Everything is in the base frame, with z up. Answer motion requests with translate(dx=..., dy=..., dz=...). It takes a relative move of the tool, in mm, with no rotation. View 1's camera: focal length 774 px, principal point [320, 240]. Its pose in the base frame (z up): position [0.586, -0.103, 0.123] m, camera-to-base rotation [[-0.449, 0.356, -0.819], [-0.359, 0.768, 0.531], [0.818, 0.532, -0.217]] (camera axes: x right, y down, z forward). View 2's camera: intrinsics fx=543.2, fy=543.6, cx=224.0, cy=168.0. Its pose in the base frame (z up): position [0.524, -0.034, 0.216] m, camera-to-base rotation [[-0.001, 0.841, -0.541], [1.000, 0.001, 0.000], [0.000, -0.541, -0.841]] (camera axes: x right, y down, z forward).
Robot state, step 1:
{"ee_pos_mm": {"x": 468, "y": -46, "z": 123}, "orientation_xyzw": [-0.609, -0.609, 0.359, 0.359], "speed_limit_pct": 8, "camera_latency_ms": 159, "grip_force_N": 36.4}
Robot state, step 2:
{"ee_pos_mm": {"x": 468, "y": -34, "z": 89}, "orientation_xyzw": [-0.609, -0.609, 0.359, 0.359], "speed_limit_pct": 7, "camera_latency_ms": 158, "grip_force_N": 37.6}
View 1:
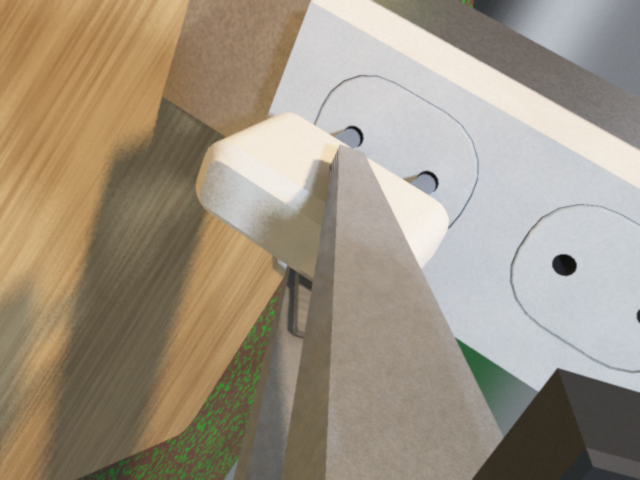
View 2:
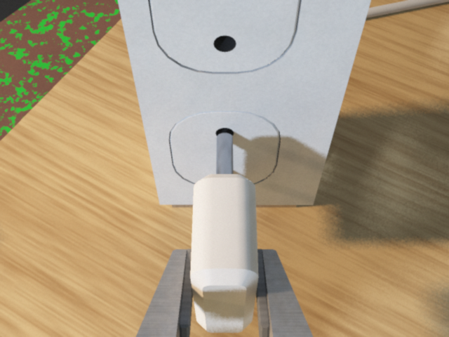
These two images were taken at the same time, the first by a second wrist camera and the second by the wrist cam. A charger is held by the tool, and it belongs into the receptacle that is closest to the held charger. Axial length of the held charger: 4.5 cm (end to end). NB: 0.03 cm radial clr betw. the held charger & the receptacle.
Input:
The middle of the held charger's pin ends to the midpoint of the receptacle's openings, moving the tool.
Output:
translate(dx=-1, dy=0, dz=0)
